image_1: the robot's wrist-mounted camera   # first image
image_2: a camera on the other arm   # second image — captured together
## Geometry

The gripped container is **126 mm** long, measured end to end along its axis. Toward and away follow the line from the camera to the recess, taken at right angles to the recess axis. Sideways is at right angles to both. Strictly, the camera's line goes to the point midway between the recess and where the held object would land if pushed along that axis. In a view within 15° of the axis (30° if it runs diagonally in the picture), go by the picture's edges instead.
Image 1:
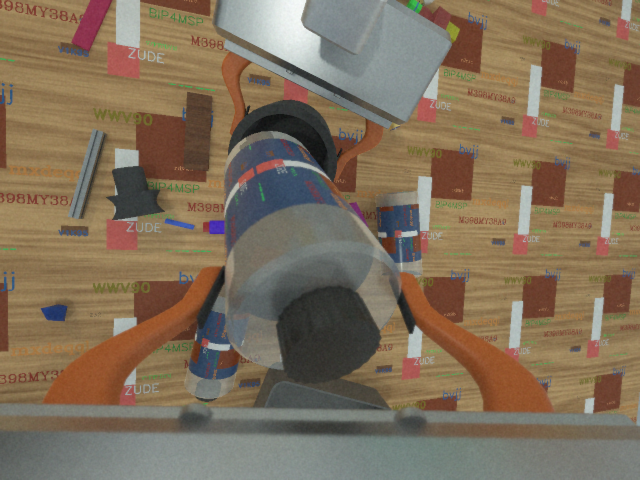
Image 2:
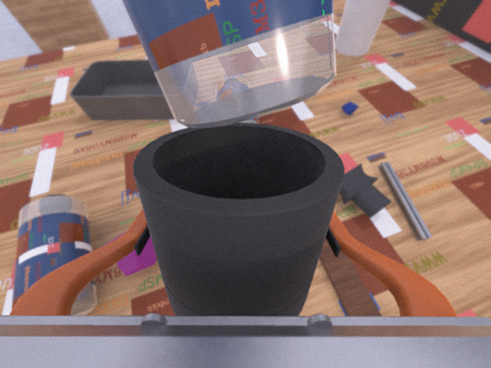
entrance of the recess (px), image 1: (282, 163)
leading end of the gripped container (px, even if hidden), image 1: (270, 175)
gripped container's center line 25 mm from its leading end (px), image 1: (276, 193)
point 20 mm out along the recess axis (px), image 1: (279, 171)
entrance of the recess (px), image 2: (239, 150)
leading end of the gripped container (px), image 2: (252, 99)
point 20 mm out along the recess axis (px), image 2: (240, 94)
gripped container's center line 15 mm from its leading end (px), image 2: (240, 52)
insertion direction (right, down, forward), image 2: [-0.02, 0.86, 0.51]
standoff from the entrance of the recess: 18 mm
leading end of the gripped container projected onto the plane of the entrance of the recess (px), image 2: (250, 144)
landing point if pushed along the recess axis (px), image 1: (274, 168)
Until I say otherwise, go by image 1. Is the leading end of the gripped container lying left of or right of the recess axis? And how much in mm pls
4 mm left
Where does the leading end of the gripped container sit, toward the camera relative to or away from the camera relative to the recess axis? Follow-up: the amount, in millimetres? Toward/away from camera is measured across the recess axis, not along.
6 mm away
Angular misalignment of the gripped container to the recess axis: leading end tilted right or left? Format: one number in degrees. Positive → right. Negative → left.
-17
